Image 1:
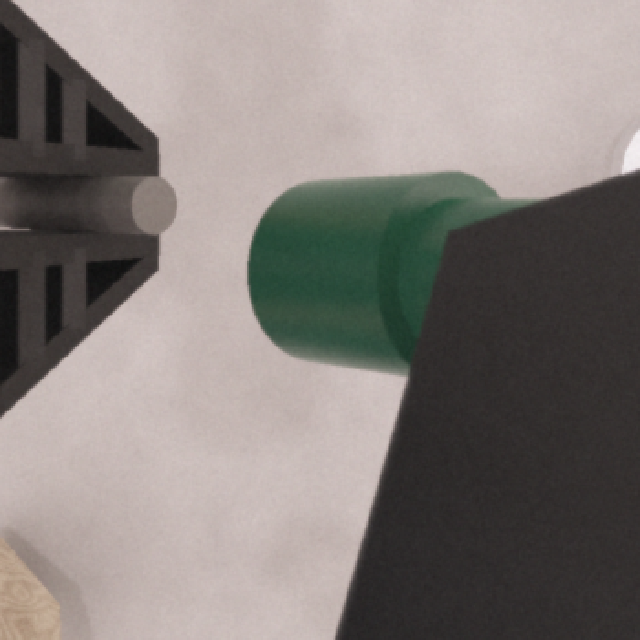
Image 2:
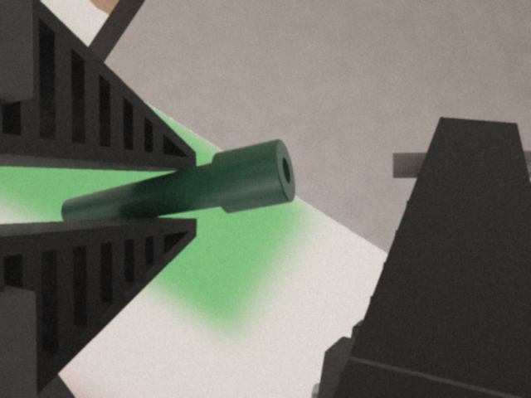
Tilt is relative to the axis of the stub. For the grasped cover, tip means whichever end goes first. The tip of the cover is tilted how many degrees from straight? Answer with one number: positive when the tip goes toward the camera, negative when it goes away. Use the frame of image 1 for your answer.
-11°
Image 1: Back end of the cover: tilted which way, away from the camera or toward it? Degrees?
Toward the camera, 11°
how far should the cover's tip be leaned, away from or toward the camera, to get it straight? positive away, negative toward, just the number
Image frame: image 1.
-11°
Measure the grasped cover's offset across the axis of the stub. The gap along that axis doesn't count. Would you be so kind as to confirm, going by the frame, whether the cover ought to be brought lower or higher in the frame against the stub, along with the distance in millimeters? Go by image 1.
Higher, 4.8 mm
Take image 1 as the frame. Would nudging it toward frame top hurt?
No
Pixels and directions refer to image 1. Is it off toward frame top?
No
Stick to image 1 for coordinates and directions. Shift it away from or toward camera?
Away
